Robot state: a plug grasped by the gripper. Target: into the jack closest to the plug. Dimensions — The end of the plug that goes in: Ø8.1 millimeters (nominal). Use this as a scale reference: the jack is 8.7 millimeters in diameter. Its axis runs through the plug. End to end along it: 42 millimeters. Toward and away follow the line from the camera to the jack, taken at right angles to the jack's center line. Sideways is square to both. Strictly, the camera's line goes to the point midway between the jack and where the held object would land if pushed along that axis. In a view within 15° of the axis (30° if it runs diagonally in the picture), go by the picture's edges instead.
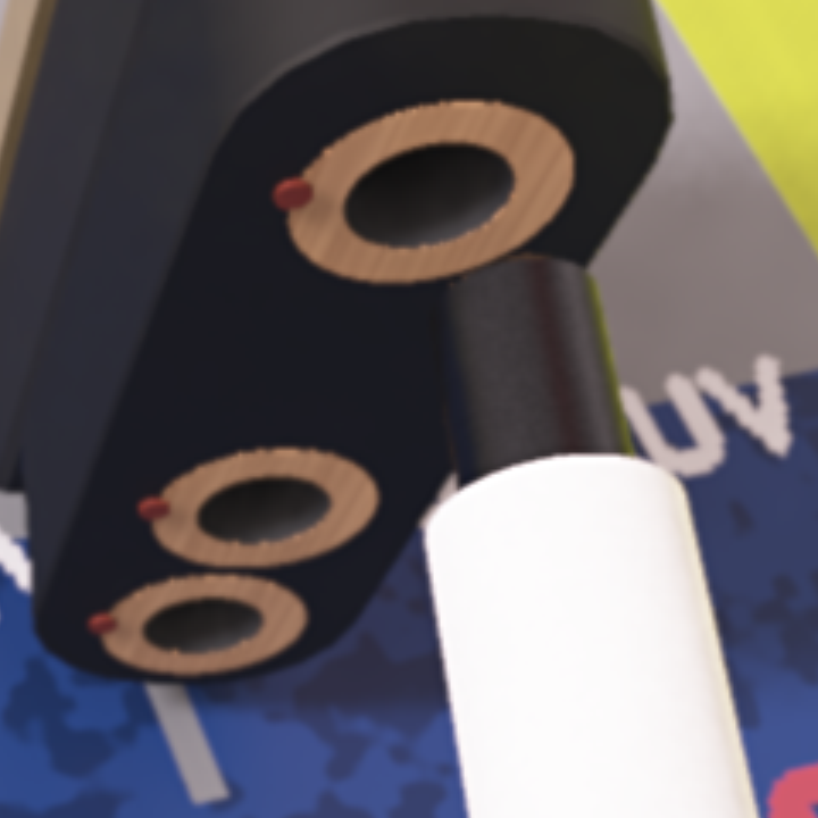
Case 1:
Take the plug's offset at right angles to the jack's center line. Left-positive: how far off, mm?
-3 mm
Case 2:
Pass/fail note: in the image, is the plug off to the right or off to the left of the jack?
Off to the right
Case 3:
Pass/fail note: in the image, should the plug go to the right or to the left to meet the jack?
To the left
